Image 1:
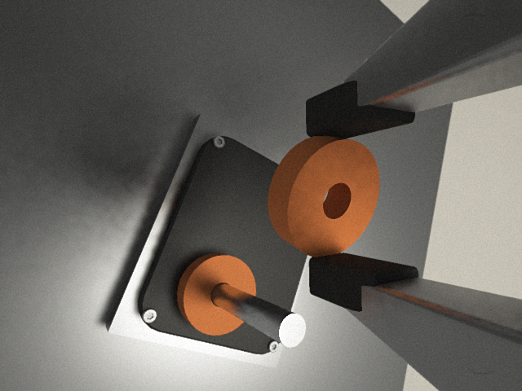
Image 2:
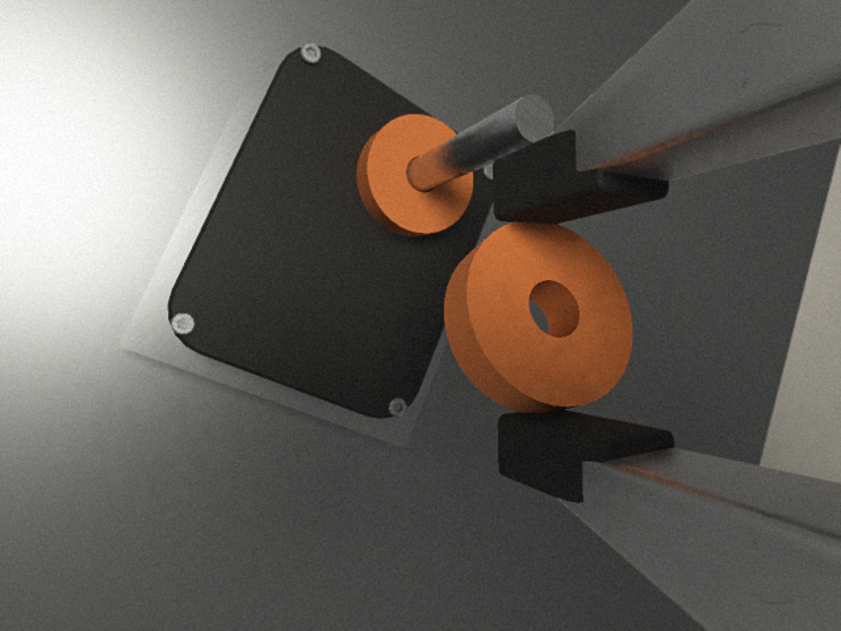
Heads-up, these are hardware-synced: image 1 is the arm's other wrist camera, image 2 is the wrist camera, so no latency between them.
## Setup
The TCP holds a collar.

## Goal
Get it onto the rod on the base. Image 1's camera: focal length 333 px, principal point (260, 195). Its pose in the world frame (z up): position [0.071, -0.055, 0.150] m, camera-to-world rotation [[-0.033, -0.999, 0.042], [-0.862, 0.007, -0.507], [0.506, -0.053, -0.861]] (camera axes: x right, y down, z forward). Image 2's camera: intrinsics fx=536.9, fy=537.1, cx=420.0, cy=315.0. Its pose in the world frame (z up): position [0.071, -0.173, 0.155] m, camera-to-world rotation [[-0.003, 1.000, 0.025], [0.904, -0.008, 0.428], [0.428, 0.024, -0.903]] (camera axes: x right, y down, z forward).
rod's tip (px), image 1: (292, 330)
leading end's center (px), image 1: (315, 192)
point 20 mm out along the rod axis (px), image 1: (344, 356)
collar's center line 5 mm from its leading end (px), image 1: (327, 197)
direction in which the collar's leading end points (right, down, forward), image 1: [-0.52, -0.27, 0.81]
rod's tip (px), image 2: (534, 118)
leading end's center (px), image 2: (525, 323)
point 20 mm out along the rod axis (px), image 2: (615, 78)
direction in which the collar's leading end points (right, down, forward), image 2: [-0.37, 0.30, 0.88]
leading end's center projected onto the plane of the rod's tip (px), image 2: (508, 322)
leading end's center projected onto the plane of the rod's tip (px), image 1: (303, 193)

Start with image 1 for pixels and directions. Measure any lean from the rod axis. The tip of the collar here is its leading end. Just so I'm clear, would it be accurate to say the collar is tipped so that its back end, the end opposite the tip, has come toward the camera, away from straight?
No

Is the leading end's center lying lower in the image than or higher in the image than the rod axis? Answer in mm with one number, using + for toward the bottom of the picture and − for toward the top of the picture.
-38.6

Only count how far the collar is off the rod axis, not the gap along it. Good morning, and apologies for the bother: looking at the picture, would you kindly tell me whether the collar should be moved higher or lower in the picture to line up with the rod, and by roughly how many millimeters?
Lower, by 38.6 mm

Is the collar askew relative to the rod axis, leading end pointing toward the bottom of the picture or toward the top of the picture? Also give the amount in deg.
up, 17°

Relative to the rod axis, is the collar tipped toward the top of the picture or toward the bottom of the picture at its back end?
down

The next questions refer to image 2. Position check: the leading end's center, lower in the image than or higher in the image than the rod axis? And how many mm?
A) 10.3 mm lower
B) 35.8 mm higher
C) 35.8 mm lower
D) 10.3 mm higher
C

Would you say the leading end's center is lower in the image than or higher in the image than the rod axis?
lower
